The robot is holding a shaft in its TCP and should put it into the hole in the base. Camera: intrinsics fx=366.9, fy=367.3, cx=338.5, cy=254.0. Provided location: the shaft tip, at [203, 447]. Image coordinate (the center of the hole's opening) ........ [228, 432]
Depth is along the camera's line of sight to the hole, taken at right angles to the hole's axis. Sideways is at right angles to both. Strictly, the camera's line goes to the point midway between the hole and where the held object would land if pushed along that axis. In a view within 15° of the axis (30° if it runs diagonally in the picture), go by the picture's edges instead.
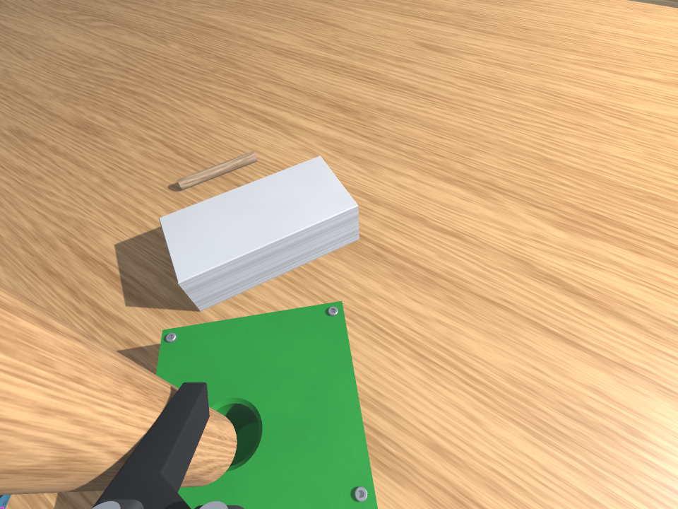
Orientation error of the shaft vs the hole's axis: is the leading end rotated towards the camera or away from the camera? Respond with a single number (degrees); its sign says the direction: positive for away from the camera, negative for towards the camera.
5
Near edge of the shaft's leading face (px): [232, 461]
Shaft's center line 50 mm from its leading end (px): [144, 432]
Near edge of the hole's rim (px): [253, 445]
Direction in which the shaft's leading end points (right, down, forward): [-0.01, 0.52, 0.85]
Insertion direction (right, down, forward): [0.06, 0.58, 0.81]
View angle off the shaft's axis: 18°
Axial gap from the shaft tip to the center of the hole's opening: 21.6 mm
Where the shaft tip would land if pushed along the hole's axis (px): [221, 454]
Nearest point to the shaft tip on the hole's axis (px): [211, 422]
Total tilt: 6°
